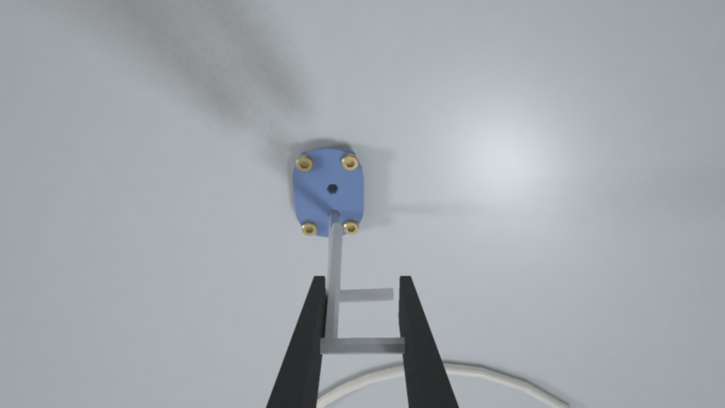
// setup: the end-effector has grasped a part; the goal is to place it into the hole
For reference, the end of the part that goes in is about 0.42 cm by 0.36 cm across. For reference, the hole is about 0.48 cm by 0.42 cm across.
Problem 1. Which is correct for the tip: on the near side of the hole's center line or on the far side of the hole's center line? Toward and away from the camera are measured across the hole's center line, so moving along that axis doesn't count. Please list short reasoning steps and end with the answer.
Tip at (337, 226), hole at (332, 189)
Gap along the axis ≈ 25.2 mm
Pushed straight in, it lands at (336, 192)
Its miss has a component of 3.2 px to the far side
Scale that way ≈ 2.14 px/mm
Offset = 3.2 / 2.14 = 1.5 mm
Final answer: Far side
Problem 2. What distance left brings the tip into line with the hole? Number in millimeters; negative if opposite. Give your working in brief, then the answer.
Tip at (337, 226), hole at (332, 189)
Gap along the axis ≈ 25.2 mm
Pushed straight in, it lands at (336, 192)
Its miss has a component of 3.9 px right
Scale that way ≈ 2.45 px/mm
Offset = 3.9 / 2.45 = 1.6 mm
Final answer: 1.6
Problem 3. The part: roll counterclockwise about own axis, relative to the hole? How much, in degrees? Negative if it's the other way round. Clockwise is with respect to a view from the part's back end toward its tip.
0
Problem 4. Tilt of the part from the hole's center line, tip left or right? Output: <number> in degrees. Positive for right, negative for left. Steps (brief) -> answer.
Tip at (337, 226)
50 mm back along its center line: (329, 331)
If it were straight, that would be at (338, 331)
The difference has a component of 9.0 px left
At about 3.77 px/mm, that's 9.0 / 3.77 = 2.4 mm
Its back end leans asin(2.4 / 50) = 3° that way, so its tip points right
Final answer: 3
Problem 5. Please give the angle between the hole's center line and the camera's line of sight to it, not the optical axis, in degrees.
29°
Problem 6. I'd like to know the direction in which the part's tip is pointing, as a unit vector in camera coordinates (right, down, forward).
[-0.01, -0.51, 0.86]
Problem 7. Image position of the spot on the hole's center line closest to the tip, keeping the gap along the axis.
(332, 223)
